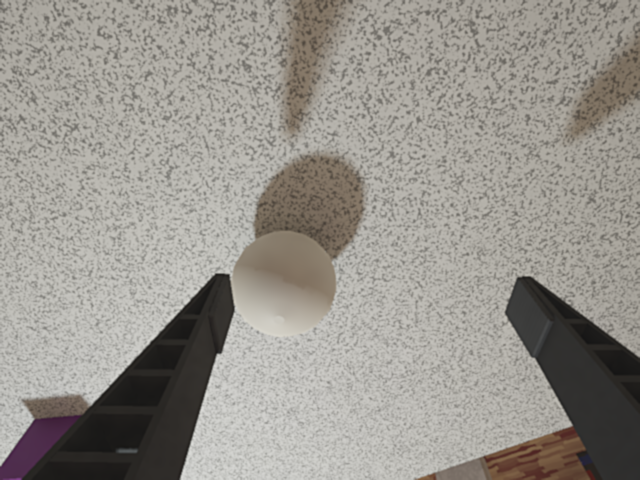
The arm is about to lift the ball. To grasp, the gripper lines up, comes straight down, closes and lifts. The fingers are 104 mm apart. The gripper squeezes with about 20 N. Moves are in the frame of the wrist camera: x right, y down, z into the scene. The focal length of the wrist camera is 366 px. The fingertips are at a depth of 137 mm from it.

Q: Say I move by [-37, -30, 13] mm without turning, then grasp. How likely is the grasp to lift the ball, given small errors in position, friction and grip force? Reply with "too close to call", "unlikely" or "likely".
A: unlikely

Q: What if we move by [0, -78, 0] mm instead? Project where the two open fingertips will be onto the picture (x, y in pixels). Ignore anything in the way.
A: [232, 84] and [509, 86]

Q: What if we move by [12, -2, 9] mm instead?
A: [268, 282] and [528, 285]
